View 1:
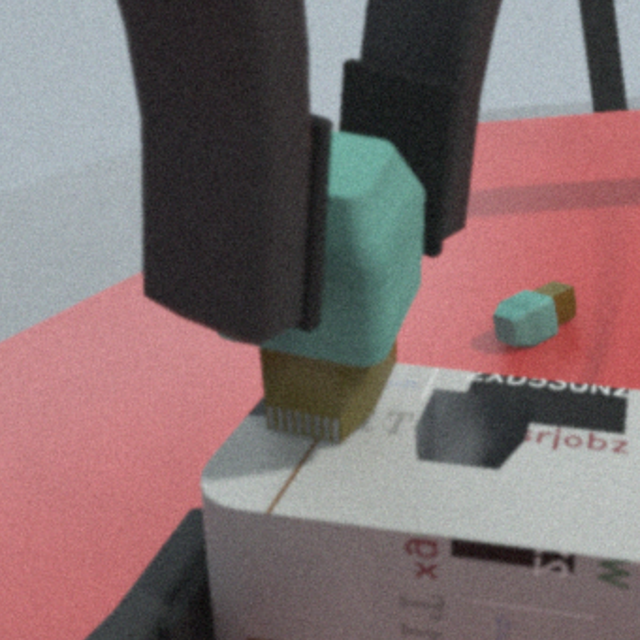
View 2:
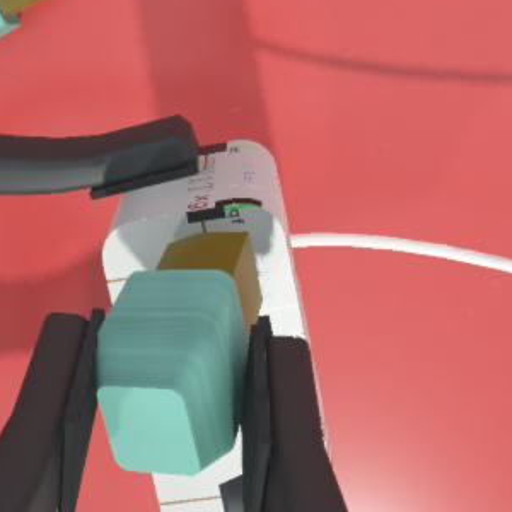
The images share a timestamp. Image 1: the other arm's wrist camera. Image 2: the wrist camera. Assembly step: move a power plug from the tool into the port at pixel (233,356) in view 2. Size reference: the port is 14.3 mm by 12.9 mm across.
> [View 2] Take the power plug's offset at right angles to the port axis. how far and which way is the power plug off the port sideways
3.6 mm left
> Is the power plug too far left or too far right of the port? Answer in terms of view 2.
left
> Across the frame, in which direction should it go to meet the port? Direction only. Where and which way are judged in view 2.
right
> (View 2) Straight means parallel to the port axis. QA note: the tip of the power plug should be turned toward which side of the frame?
Left
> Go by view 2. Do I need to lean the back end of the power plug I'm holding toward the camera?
Yes.
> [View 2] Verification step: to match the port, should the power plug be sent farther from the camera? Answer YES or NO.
YES
